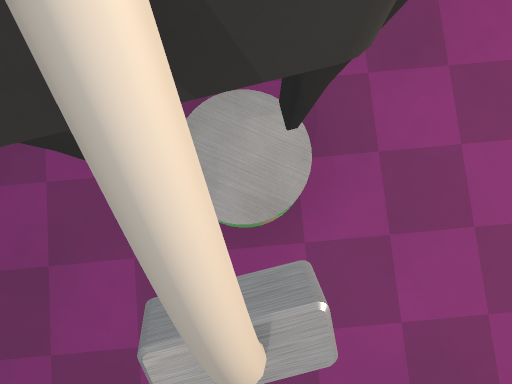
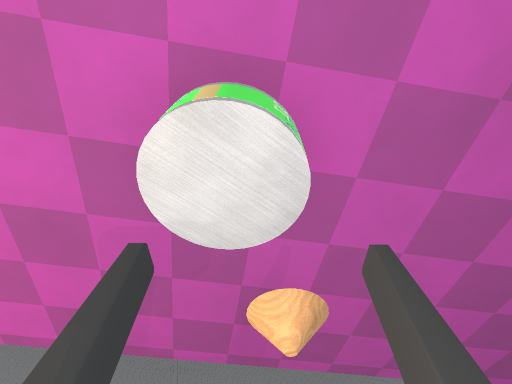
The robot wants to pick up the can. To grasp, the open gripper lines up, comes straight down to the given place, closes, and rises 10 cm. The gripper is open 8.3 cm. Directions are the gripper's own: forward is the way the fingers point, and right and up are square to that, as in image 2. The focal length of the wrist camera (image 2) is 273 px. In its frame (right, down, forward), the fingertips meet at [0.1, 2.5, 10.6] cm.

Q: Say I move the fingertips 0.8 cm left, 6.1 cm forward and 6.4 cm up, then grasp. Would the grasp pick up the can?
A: No

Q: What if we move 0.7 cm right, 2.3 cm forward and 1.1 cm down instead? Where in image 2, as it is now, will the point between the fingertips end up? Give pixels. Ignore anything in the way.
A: [272, 237]

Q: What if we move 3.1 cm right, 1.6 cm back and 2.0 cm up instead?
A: [363, 249]

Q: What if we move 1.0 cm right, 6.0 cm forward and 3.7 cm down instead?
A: [272, 227]
